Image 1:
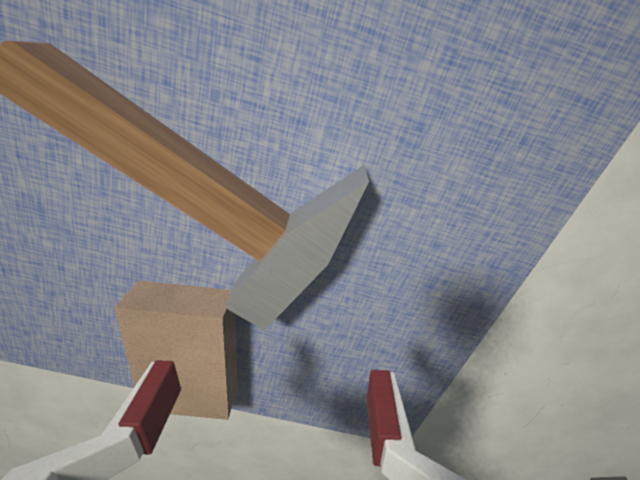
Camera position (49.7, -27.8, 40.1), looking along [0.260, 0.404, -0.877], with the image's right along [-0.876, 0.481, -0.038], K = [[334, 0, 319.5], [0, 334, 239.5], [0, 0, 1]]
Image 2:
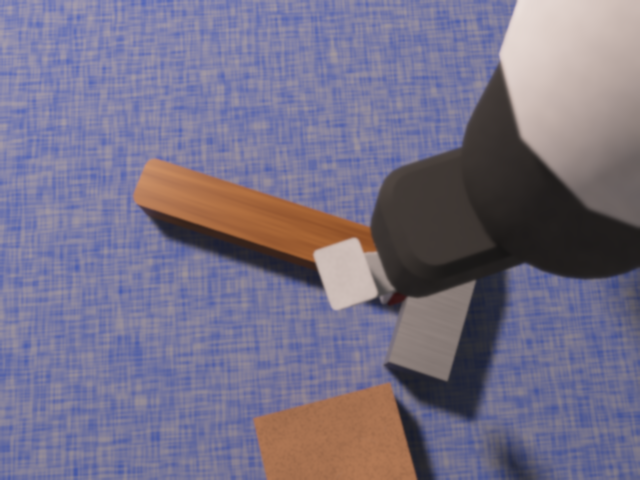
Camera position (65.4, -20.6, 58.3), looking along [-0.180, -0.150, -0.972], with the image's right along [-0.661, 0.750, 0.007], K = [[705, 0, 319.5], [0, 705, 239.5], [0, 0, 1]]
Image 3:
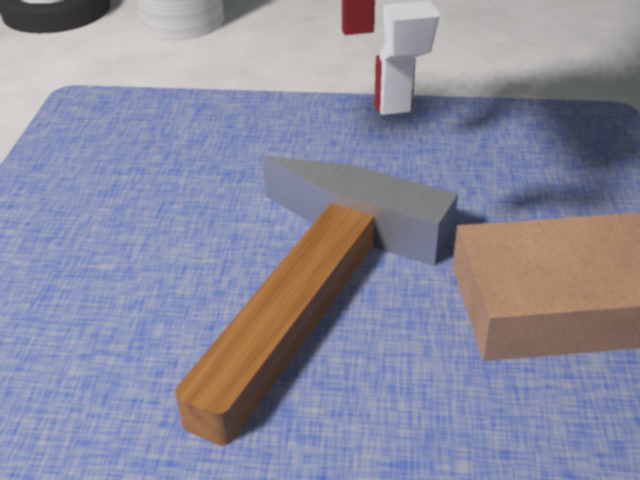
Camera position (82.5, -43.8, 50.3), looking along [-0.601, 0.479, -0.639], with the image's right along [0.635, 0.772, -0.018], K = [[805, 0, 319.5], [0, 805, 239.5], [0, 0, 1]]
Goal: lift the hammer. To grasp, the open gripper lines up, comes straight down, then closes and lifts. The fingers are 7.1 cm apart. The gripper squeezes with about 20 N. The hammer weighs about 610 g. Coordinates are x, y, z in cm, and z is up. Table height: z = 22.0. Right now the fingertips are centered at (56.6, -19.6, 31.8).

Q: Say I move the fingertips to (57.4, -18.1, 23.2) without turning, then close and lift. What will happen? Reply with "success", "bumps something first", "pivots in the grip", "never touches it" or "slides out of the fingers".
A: bumps something first

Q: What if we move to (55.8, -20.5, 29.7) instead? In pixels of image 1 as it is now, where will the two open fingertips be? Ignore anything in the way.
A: (199, 313) and (371, 320)

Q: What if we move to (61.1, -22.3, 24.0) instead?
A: (144, 259) and (265, 263)
